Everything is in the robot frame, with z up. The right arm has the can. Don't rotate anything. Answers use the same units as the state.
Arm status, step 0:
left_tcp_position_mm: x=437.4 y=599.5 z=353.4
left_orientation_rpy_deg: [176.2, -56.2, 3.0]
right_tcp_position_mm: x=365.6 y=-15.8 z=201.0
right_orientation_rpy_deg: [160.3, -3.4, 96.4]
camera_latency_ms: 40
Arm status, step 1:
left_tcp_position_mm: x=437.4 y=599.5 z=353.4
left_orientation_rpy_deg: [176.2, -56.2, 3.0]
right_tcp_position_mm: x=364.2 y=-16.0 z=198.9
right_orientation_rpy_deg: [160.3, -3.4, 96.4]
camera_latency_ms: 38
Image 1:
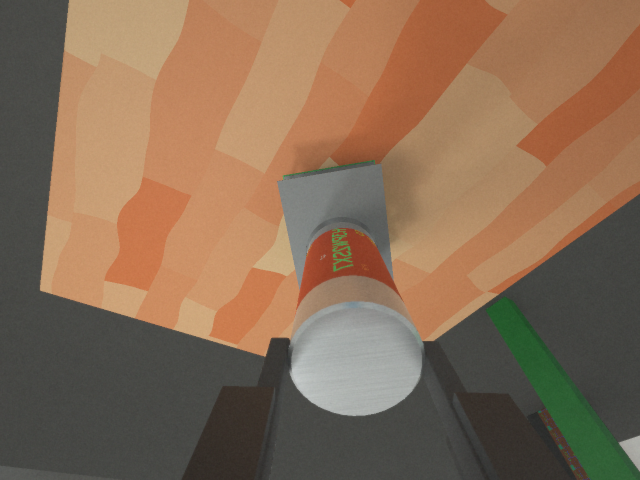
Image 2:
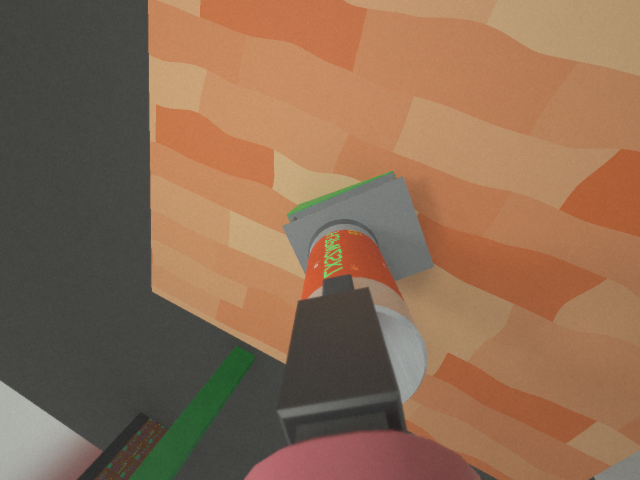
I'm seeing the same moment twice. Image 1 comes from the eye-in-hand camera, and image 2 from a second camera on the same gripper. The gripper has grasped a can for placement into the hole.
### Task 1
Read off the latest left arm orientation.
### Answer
[176.2, -56.2, 3.0]
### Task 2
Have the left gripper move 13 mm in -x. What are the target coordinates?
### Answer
x=424.4 y=599.5 z=353.4
